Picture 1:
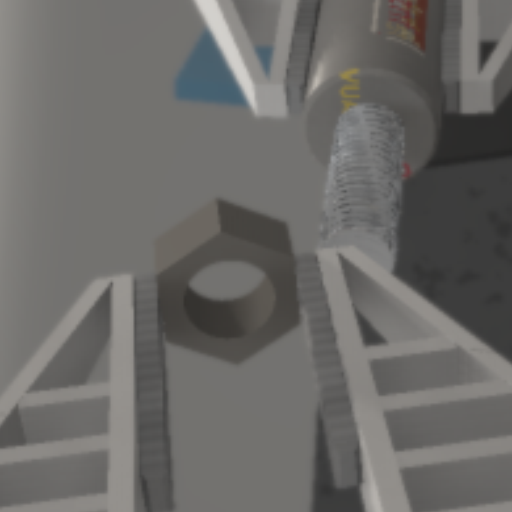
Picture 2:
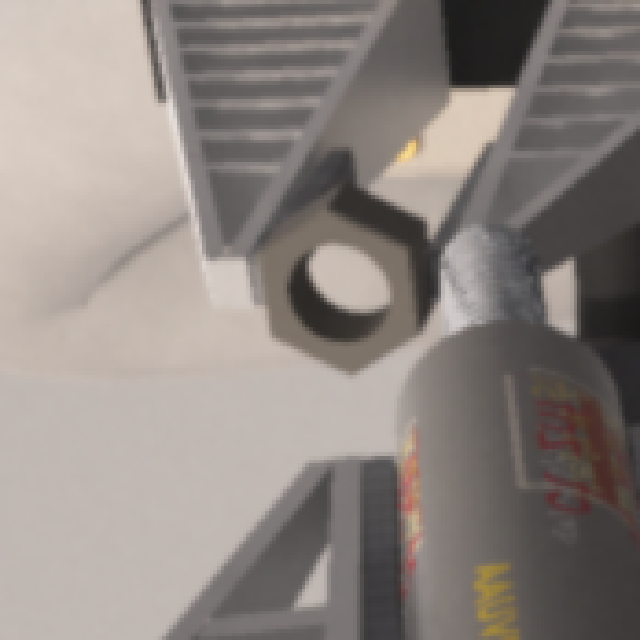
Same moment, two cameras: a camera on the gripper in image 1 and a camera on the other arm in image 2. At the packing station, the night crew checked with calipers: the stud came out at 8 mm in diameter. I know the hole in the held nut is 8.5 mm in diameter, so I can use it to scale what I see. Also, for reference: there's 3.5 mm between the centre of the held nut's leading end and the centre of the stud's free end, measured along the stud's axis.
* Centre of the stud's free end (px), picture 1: (356, 261)
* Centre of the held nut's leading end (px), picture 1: (224, 262)
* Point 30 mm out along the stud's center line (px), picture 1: (332, 483)
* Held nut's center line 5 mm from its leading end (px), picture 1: (228, 290)
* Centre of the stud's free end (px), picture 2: (489, 266)
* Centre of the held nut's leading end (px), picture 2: (338, 294)
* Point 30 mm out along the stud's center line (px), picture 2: (471, 120)
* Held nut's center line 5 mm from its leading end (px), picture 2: (352, 272)
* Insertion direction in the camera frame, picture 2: [0.09, 0.53, -0.84]
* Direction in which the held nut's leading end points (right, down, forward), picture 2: [-0.13, 0.45, -0.88]
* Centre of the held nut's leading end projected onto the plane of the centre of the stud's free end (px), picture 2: (338, 314)
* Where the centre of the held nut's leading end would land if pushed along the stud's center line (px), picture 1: (229, 240)
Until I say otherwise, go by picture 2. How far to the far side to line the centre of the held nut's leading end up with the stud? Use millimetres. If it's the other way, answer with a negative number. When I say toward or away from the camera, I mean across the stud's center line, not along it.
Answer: -4
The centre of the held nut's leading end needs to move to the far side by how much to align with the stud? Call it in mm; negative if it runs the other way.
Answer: -4
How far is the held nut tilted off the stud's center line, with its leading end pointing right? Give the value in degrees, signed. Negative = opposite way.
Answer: -13
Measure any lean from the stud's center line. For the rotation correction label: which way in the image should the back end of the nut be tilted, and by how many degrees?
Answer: Left, 13°
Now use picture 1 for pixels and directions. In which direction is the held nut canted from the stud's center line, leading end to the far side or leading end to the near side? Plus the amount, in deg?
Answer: Far side, 9 deg
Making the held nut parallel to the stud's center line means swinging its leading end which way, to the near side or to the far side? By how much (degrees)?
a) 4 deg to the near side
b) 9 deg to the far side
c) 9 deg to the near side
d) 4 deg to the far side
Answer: c
